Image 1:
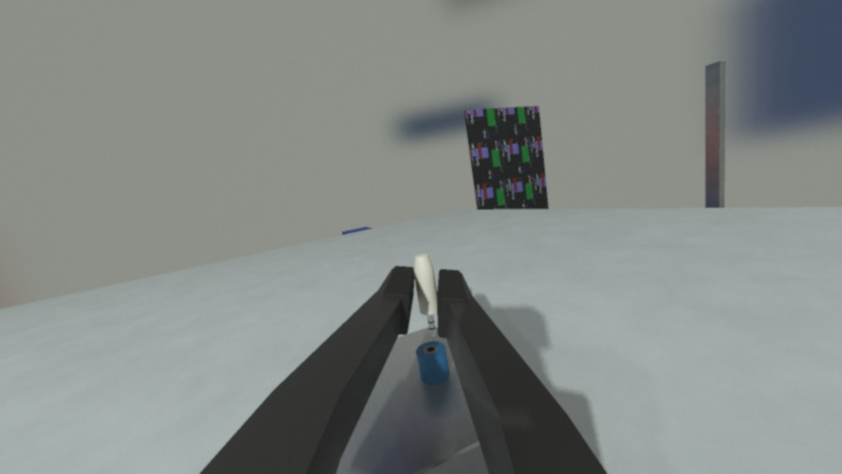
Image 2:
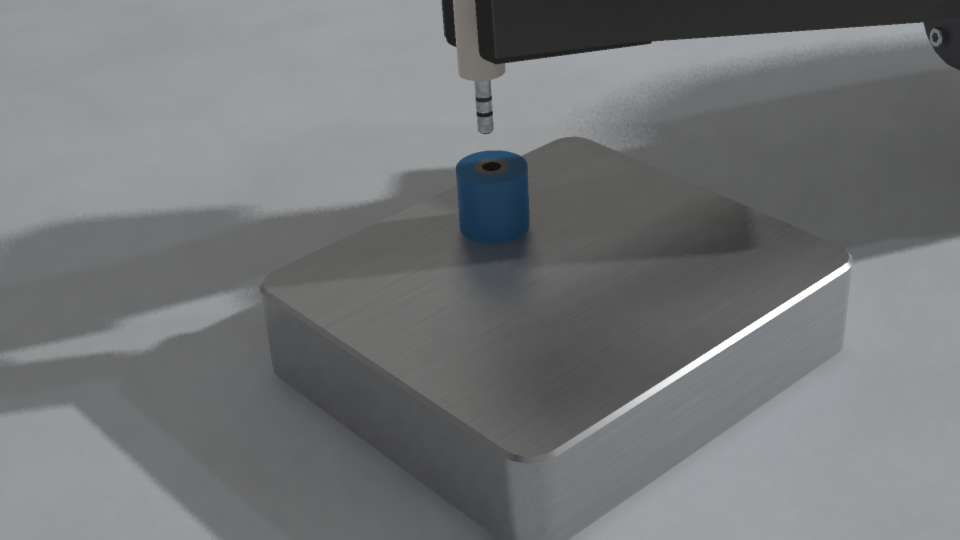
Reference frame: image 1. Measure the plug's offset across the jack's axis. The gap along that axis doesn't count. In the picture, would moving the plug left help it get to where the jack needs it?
Yes

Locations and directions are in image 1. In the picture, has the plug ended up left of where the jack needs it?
No

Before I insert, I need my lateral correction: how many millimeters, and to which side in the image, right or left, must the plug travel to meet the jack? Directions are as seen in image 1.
3 mm, left
